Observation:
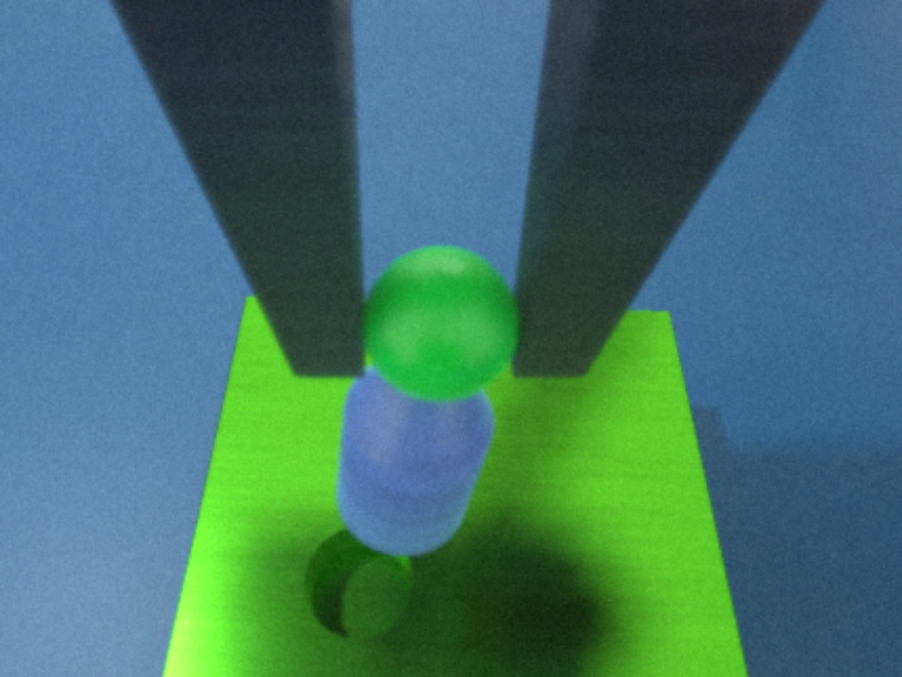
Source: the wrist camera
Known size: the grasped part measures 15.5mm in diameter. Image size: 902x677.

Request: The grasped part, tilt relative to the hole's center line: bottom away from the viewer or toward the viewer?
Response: Toward
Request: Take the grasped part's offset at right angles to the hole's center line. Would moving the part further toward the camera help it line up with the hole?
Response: Yes
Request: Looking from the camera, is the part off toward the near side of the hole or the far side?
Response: Far side
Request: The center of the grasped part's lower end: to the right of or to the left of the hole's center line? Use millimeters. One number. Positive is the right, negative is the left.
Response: 7
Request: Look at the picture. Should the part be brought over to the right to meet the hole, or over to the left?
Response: left
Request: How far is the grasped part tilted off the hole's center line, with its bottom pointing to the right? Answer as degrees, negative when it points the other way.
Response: -8
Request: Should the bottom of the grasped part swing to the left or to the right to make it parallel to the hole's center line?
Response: Right
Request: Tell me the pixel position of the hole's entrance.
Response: (359, 580)
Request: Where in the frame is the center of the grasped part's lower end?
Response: (400, 495)
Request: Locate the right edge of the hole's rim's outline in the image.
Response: (412, 573)
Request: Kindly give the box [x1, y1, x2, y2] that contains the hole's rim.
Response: [304, 526, 413, 638]
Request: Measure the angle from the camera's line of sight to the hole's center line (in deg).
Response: 15
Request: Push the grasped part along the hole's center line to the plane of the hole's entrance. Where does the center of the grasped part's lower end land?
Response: (401, 555)
